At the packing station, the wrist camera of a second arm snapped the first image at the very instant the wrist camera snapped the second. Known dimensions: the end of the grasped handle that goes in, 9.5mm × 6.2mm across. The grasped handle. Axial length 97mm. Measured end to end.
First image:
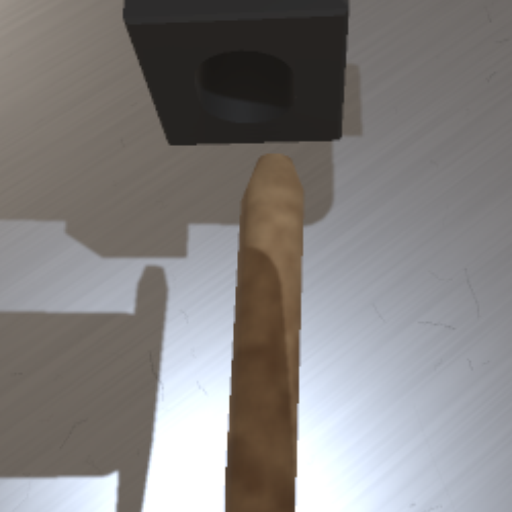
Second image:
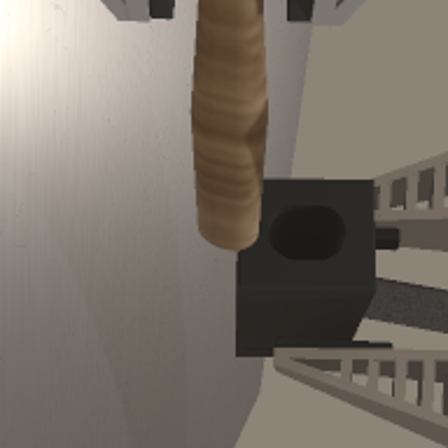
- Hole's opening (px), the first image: [245, 89]
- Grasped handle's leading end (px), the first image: [273, 165]
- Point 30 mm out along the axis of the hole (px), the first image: [241, 402]
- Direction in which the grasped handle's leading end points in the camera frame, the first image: [0.05, -0.94, 0.34]
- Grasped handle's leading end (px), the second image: [228, 238]
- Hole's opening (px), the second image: [307, 232]
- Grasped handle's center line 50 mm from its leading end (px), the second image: [230, 36]
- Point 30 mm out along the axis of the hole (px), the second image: [327, 140]
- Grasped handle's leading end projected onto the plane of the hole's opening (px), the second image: [228, 243]
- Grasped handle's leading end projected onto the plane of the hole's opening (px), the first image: [273, 151]

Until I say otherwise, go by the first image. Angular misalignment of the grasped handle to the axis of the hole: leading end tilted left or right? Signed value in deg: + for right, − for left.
2

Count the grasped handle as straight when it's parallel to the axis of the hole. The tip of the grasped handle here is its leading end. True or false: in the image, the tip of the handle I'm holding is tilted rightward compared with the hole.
True

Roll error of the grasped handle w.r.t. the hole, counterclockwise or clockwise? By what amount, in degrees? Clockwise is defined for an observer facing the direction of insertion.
Clockwise, 15 degrees

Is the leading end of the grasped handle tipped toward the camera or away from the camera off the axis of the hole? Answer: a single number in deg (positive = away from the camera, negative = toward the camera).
0

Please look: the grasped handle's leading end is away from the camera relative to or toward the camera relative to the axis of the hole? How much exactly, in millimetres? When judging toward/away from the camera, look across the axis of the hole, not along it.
Away, 12 mm

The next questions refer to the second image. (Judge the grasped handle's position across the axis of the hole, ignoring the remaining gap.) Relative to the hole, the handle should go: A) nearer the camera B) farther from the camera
B

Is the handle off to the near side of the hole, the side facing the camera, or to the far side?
near
